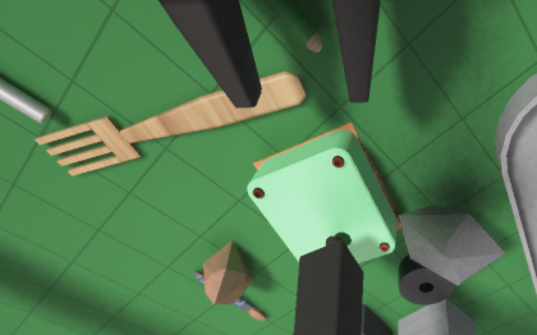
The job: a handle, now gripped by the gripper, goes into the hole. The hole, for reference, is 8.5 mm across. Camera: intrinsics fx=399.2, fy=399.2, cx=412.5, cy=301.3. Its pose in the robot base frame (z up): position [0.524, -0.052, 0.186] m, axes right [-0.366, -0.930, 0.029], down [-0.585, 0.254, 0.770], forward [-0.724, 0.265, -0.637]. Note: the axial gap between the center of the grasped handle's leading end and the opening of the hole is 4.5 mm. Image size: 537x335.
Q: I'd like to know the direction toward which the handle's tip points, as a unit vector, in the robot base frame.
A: [-0.07, 0.11, -0.99]
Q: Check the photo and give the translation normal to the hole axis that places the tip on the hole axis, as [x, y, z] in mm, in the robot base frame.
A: [-2.7, -2.5, 0.3]
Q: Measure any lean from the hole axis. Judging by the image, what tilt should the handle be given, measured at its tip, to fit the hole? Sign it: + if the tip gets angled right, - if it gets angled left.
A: 6.6°
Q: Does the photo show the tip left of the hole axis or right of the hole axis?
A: left
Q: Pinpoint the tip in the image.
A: (333, 242)
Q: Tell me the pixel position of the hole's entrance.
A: (342, 239)
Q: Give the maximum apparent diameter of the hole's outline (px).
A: 18
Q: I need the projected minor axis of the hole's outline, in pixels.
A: 14
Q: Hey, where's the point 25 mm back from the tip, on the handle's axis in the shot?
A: (331, 276)
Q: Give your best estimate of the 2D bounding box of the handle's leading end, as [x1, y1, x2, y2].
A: [325, 235, 342, 248]
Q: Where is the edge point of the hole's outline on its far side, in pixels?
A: (340, 246)
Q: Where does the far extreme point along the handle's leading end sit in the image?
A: (332, 248)
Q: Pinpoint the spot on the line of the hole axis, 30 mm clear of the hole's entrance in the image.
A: (332, 280)
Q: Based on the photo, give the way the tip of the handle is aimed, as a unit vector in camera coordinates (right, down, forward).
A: [-0.11, -0.70, 0.71]
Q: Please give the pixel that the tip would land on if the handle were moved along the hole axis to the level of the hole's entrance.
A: (335, 236)
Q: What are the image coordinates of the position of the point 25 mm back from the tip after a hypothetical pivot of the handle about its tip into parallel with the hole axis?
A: (324, 276)
